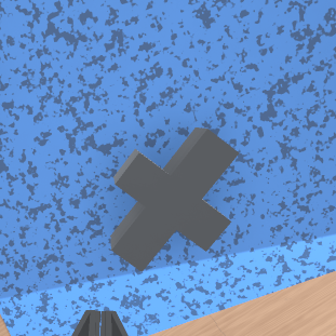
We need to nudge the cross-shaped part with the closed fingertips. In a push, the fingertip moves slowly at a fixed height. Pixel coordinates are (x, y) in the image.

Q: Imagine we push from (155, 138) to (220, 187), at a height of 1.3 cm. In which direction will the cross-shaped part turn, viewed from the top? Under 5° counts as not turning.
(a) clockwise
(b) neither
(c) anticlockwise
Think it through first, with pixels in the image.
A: In the image, it goes mostly right.
The center of mass is at (169, 198).
The push's line passes above the center of mass.
Pushing right, above the center of mass, turns it clockwise.
Answer: a
